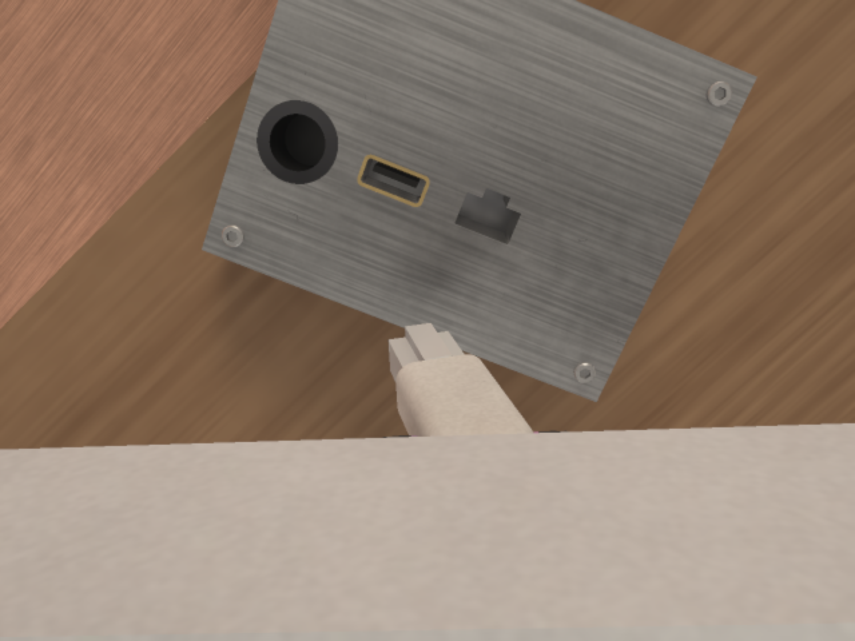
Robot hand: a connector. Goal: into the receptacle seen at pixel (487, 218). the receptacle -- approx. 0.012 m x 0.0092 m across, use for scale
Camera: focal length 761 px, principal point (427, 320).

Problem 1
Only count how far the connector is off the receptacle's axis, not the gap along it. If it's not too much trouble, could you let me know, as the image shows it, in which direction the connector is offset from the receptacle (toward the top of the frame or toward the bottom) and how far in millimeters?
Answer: Toward the bottom of the frame, 22 mm

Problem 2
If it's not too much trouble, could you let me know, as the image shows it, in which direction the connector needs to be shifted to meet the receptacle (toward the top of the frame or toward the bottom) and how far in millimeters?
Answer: Toward the top of the frame, 22 mm

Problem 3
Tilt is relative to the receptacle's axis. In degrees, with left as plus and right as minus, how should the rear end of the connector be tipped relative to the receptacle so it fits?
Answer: +17°

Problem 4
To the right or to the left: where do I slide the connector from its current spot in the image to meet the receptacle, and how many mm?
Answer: To the right, 13 mm

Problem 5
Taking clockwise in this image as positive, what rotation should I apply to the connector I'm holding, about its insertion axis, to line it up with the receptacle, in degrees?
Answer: +24°

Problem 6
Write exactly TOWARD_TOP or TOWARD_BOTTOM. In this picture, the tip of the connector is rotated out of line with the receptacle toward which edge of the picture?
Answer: TOWARD_TOP
